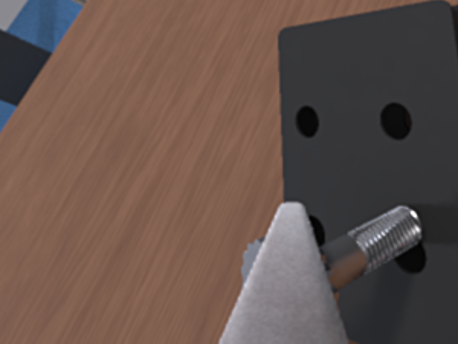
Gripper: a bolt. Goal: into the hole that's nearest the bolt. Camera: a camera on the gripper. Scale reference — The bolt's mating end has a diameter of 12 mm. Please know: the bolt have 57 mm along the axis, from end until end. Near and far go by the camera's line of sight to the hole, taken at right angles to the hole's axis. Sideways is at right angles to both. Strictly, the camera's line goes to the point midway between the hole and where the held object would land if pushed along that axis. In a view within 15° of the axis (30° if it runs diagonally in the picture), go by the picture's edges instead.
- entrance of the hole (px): [408, 252]
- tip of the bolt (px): [408, 224]
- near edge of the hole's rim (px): [422, 244]
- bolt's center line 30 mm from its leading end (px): [345, 259]
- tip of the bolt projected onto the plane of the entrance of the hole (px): [410, 223]

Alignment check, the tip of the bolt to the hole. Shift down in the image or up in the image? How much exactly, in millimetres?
down, 7.0 mm

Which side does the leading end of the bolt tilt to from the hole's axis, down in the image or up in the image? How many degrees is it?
up, 0.8°

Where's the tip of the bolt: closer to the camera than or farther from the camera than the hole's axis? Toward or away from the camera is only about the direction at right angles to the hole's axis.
closer

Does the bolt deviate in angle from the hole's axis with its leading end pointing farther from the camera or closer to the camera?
closer

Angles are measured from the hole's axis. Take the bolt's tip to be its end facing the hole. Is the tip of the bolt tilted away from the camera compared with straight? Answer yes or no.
no
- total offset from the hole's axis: 9.3 mm
